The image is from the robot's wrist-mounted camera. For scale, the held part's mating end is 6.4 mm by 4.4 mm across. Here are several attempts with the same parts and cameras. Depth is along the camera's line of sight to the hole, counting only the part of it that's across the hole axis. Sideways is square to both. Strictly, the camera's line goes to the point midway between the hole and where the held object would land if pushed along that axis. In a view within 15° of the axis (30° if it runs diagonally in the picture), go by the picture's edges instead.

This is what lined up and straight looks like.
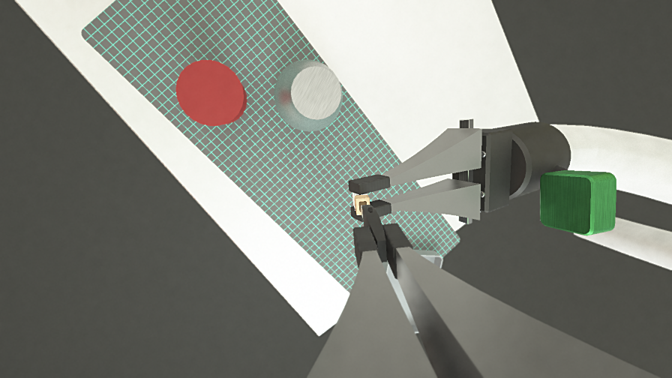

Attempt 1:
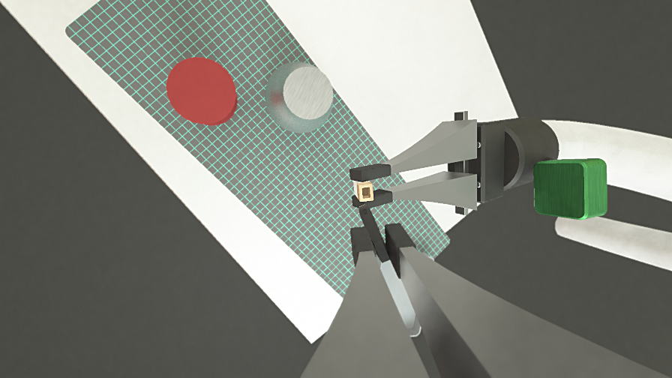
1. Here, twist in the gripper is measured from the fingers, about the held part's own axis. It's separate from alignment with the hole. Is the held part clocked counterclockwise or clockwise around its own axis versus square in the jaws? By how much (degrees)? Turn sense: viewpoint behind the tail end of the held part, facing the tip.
18 deg counterclockwise
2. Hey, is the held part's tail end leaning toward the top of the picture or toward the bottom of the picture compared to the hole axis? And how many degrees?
2 deg down

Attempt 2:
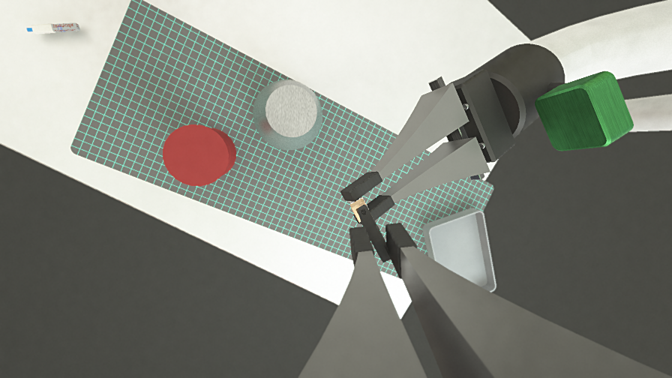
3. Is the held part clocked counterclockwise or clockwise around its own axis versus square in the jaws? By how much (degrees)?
23 deg counterclockwise
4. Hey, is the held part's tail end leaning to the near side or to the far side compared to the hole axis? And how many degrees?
0 deg
